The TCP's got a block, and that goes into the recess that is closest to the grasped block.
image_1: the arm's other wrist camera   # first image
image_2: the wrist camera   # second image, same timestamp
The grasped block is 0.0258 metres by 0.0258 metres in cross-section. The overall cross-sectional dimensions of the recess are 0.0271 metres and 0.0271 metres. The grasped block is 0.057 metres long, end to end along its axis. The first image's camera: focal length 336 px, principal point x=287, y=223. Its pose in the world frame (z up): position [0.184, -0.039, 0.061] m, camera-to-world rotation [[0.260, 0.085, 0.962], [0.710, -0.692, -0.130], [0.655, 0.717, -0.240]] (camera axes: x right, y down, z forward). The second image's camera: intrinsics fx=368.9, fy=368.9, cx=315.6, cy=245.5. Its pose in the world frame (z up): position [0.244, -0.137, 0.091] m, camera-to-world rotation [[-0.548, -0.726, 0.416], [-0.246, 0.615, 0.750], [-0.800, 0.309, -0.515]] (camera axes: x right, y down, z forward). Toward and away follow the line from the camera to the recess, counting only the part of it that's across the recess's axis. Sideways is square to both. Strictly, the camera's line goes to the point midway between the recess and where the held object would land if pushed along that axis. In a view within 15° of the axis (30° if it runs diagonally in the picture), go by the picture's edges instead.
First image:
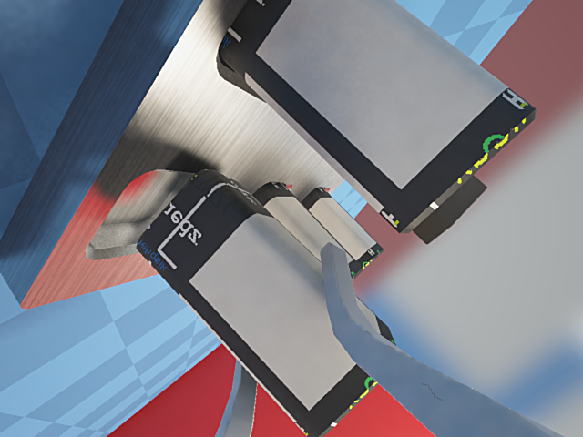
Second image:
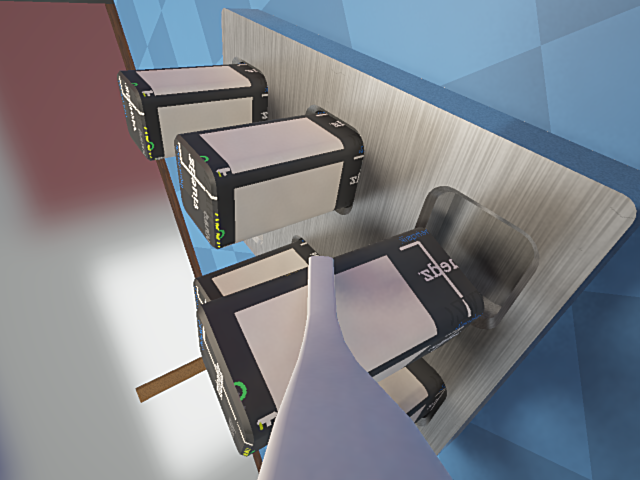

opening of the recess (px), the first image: x=157, y=216
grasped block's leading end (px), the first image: x=191, y=211
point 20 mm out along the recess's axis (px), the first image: x=202, y=272
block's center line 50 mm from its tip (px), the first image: x=333, y=357
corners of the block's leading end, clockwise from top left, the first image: x=200, y=166, x=237, y=184, x=184, y=244, x=131, y=245
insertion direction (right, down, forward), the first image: [-0.65, -0.72, 0.24]
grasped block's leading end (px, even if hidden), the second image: x=430, y=287
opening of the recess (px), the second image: x=461, y=258
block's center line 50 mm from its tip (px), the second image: x=251, y=370
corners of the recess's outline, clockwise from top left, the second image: x=437, y=186, x=538, y=249, x=484, y=329, x=407, y=265
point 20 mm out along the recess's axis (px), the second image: x=407, y=287
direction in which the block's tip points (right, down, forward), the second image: [0.85, -0.28, 0.44]
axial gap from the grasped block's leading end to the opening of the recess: 6.4 mm
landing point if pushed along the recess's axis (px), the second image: x=446, y=278
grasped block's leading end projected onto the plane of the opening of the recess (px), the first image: x=176, y=193
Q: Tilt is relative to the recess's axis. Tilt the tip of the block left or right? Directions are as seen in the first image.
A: Right
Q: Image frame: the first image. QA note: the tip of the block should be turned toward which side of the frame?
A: Right
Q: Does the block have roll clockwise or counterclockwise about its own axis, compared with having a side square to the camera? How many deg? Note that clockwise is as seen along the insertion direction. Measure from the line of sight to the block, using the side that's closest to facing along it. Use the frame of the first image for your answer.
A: counterclockwise, 16.1°
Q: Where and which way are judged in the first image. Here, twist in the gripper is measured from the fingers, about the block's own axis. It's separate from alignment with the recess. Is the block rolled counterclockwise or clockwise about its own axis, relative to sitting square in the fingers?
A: clockwise
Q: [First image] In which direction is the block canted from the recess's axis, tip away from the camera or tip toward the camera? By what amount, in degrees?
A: toward, 3.2°
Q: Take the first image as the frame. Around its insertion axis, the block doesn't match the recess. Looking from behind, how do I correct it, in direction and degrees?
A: Counter-clockwise by 13.7°
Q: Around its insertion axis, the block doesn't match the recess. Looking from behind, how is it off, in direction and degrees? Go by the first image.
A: Clockwise by 13.7°
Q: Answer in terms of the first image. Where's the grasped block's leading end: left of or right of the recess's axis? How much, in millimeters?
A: right, 7.4 mm
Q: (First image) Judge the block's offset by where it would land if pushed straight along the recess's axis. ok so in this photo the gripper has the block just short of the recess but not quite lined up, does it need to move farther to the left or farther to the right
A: farther to the left
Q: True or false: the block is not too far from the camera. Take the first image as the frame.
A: True
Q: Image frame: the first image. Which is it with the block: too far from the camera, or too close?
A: Too close to the camera, 3.7 mm.
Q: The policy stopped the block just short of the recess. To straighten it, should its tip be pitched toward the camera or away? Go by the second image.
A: Its tip should be pitched away from the camera.
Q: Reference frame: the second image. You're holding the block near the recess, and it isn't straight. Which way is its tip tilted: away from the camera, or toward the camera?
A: toward
